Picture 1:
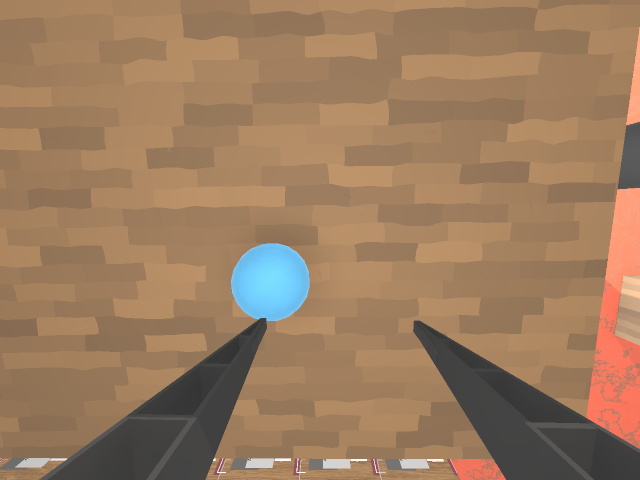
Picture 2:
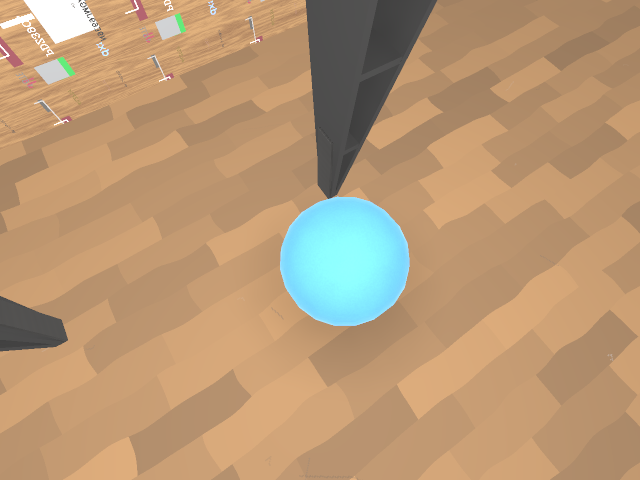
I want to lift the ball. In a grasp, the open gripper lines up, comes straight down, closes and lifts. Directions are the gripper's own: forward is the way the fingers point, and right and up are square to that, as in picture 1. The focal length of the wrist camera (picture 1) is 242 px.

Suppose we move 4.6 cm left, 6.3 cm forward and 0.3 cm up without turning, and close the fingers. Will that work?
Yes

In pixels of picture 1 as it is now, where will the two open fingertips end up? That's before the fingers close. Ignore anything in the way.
[228, 284] and [328, 285]

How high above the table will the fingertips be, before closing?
3.8 cm
